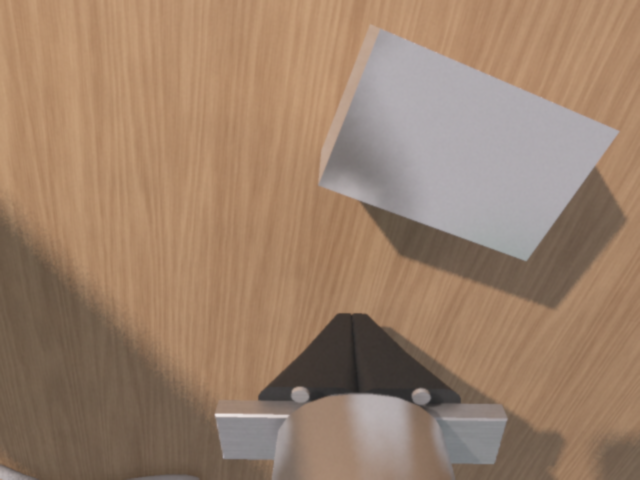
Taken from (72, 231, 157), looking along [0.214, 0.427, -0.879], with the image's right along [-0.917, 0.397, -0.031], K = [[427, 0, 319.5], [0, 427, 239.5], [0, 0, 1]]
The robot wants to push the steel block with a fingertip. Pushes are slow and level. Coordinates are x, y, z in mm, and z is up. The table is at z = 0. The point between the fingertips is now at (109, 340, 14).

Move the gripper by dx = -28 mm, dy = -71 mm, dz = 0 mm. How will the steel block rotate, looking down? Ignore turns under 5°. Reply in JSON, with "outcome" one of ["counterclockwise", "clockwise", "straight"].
{"outcome": "clockwise"}

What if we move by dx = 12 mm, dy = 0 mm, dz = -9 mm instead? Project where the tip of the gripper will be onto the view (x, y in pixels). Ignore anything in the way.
(326, 311)

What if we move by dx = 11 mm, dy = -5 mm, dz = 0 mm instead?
(323, 316)

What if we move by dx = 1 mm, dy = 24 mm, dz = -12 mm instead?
(367, 339)

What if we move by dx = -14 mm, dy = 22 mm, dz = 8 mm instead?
(401, 357)

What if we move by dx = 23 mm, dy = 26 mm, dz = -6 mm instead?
(326, 363)

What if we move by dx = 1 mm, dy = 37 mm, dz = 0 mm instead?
(378, 376)
